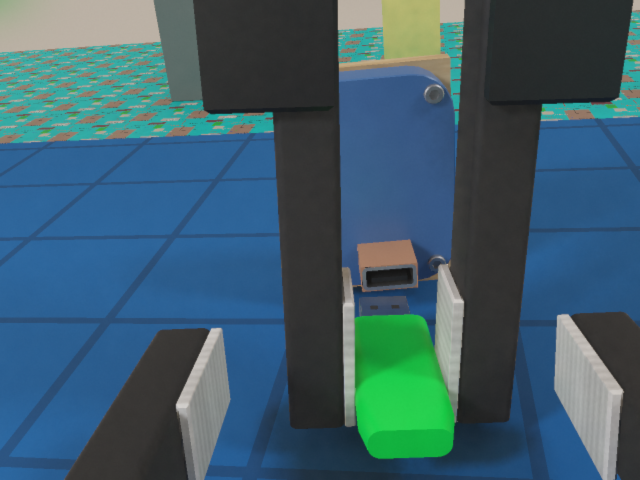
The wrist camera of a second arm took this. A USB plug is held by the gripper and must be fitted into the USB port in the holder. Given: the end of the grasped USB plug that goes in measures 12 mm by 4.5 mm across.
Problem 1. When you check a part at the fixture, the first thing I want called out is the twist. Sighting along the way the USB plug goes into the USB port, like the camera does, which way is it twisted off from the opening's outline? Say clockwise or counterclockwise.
clockwise
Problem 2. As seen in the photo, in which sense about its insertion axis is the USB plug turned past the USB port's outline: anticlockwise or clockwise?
clockwise
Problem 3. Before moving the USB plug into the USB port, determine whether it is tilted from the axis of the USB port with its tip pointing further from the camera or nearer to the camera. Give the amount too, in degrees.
1° further
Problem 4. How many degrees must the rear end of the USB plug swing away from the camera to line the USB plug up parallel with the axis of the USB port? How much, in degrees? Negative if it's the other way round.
1
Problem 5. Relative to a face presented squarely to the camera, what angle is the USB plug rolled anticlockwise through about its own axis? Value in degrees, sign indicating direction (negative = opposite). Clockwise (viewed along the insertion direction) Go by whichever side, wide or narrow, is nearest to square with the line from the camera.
-10
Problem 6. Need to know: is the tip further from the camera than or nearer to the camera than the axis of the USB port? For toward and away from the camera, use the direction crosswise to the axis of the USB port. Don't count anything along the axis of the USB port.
further
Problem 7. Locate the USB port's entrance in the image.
[389, 277]
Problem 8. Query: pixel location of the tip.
[382, 303]
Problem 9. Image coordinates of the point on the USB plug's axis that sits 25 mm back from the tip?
[393, 358]
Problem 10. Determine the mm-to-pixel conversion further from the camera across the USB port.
3.3
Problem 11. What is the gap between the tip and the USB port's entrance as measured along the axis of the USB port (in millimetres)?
8.2
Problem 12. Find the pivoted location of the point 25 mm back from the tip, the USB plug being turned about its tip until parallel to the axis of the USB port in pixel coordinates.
[393, 360]
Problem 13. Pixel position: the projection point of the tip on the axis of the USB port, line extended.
[393, 292]
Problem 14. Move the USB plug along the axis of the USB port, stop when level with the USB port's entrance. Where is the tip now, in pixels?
[379, 288]
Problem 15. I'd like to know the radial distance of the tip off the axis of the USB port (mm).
4.1
